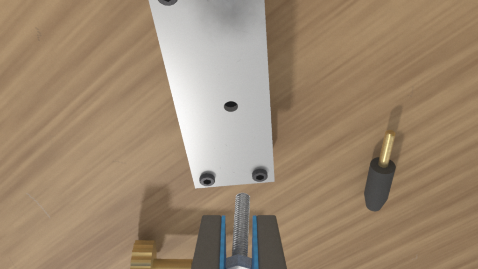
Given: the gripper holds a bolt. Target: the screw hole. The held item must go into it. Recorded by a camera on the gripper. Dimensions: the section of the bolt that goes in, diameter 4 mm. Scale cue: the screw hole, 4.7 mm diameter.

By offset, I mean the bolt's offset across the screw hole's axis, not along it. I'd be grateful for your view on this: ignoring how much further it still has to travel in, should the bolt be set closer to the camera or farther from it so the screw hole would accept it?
farther
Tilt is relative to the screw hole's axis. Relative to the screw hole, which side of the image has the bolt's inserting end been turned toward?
Right
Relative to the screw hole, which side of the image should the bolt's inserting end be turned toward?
Left
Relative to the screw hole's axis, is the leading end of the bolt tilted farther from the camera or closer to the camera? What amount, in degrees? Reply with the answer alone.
closer, 1°
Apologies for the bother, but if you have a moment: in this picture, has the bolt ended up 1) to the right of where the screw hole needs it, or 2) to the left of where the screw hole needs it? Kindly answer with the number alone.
1
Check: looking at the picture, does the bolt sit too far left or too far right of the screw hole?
Too far right
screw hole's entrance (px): [230, 106]
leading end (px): [242, 196]
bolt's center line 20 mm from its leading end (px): [239, 265]
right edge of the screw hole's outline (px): [238, 106]
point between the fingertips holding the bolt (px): [239, 248]
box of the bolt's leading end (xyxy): [235, 192, 250, 200]
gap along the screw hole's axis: 0.0395 m
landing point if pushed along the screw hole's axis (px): [237, 99]
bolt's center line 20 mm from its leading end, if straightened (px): [246, 263]
